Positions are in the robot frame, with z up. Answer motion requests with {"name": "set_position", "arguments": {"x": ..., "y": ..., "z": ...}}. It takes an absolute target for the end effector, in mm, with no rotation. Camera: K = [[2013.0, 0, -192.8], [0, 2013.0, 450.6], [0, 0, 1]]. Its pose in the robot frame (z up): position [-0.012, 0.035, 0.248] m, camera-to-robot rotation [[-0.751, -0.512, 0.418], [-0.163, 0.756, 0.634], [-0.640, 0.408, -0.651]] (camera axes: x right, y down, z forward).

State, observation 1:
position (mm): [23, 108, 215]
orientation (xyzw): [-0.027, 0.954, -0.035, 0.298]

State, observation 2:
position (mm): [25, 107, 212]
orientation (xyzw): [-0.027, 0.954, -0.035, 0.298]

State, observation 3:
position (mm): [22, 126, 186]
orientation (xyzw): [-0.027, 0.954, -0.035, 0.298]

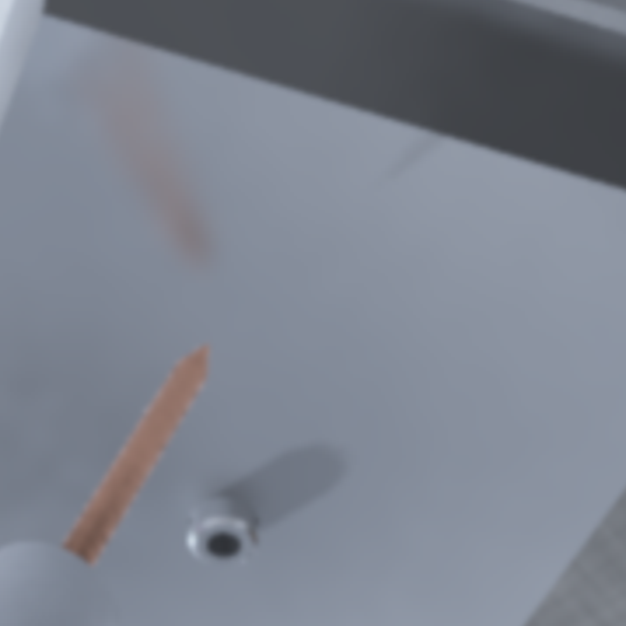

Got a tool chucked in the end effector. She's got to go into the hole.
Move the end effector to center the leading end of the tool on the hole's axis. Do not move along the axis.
{"name": "set_position", "arguments": {"x": 16, "y": 147, "z": 181}}

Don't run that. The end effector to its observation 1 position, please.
{"name": "set_position", "arguments": {"x": 23, "y": 108, "z": 215}}
